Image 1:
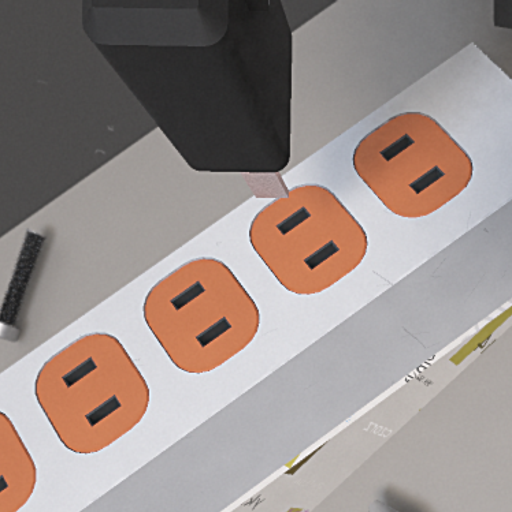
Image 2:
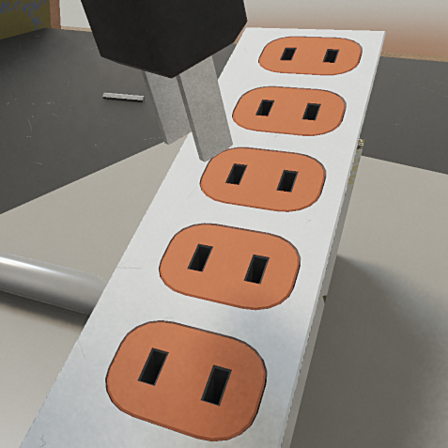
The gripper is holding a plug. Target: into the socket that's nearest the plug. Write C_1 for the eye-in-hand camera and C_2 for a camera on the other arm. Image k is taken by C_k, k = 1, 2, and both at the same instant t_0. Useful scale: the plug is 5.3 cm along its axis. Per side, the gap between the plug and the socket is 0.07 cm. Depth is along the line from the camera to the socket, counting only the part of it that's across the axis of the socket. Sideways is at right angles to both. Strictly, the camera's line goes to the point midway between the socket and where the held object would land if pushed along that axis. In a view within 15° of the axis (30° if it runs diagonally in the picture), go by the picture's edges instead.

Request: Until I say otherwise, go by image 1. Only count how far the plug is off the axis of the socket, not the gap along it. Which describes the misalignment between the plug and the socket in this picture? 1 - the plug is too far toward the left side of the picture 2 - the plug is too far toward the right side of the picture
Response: 2
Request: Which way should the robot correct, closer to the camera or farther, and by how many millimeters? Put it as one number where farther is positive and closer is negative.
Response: +6.9 mm
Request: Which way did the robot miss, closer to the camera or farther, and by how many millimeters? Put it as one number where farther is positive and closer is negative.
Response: -6.9 mm
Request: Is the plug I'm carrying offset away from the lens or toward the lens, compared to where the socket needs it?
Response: It's offset toward the lens.
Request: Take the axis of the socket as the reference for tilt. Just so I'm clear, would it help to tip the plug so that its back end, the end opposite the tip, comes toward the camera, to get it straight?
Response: No
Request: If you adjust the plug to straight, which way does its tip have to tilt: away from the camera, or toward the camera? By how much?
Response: Toward the camera, 16 degrees
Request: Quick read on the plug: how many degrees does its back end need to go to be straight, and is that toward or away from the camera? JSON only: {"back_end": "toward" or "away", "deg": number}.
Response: {"back_end": "away", "deg": 16}
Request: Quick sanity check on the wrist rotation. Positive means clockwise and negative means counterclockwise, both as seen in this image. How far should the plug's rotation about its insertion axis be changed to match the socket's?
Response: -38°
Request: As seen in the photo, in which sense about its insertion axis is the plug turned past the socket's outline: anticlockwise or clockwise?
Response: clockwise
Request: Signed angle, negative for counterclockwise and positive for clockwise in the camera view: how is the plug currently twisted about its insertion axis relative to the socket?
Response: 38°
